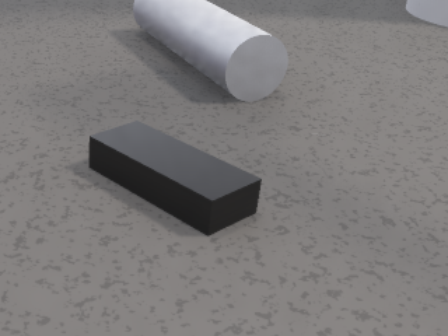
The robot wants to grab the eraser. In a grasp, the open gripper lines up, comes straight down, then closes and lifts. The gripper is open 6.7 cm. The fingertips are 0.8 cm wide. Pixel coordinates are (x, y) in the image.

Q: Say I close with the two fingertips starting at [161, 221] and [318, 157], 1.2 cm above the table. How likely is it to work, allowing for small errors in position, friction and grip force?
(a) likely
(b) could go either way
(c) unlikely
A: b
